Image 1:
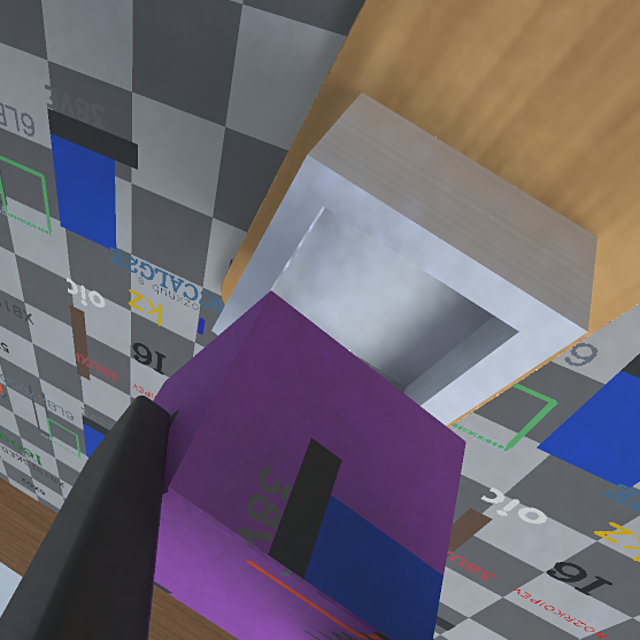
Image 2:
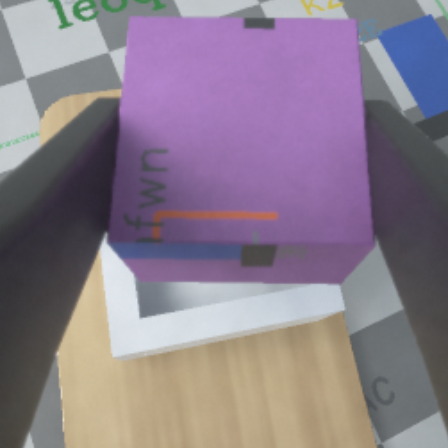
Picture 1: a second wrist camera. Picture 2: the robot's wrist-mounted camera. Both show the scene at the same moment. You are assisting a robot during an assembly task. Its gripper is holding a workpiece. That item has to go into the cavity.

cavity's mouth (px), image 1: (360, 331)
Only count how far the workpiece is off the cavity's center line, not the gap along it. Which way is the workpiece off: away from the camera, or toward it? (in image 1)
toward
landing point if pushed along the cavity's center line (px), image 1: (345, 316)
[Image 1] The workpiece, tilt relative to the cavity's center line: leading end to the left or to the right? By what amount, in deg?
5.3° left
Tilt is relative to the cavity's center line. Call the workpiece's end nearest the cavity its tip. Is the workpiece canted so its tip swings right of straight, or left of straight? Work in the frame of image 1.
Left
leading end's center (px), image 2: (241, 187)
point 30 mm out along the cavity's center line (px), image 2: (221, 179)
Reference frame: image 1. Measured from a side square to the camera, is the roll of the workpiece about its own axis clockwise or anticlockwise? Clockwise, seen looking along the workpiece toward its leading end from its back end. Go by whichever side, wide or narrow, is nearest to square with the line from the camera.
clockwise
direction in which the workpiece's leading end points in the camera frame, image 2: [0.00, 0.41, 0.91]
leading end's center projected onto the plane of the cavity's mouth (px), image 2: (229, 218)
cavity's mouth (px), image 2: (211, 217)
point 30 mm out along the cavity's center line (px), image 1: (305, 439)
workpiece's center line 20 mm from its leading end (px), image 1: (255, 506)
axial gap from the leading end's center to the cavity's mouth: 26 mm
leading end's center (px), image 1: (296, 406)
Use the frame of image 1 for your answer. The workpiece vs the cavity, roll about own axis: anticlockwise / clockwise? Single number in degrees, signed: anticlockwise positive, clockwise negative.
-12.2
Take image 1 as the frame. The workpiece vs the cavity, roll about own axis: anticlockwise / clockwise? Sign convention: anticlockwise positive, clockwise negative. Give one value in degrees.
-12.2
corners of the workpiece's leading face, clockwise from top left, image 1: (165, 380), (271, 288), (466, 439), (313, 486)
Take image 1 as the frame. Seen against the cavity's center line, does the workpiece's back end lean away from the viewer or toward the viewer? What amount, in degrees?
3.3° away
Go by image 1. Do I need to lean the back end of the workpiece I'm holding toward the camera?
Yes.
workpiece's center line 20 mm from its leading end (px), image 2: (241, 151)
